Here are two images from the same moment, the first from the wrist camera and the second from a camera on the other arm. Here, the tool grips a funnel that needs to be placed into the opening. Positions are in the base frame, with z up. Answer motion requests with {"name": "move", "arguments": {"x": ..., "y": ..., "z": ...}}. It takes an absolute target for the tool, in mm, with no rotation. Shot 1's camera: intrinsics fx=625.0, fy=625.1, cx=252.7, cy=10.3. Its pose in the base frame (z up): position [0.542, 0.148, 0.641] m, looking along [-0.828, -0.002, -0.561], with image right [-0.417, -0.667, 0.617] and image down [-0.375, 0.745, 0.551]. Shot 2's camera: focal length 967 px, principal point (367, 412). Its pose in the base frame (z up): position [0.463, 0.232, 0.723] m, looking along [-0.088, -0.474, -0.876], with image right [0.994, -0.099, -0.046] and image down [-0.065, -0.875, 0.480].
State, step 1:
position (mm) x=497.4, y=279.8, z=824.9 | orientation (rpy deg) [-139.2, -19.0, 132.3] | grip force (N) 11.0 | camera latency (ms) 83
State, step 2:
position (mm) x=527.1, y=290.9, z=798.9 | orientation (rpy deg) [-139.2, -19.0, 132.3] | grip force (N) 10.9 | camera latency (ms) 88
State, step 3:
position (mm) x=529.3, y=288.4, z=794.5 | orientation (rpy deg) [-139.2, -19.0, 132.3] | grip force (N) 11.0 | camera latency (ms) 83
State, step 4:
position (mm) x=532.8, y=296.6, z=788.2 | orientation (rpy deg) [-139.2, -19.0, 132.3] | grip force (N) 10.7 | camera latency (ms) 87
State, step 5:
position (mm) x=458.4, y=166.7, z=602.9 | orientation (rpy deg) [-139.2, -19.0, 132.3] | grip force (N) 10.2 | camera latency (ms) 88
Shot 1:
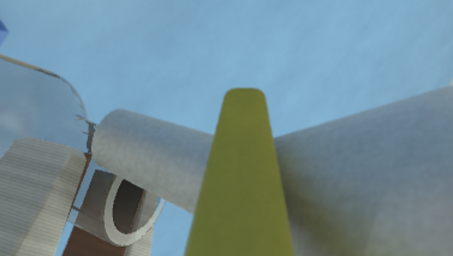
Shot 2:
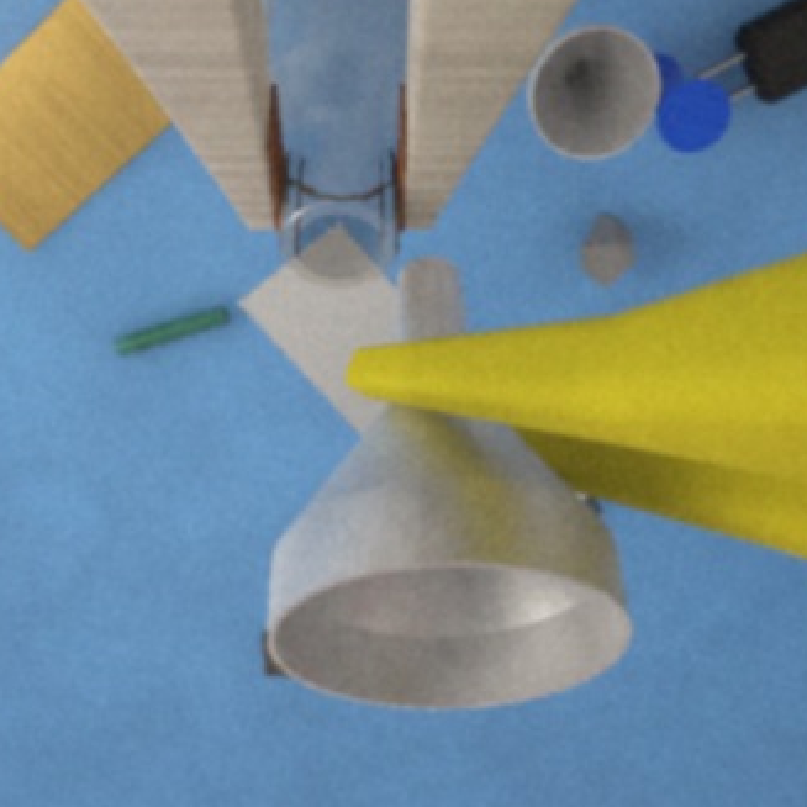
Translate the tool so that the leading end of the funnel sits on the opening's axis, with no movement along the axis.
{"name": "move", "arguments": {"x": 445.5, "y": 173.9, "z": 606.3}}

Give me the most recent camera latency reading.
88 ms

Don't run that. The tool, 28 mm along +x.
{"name": "move", "arguments": {"x": 486.4, "y": 166.7, "z": 602.9}}

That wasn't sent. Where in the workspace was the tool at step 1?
x=497.4, y=279.8, z=824.9
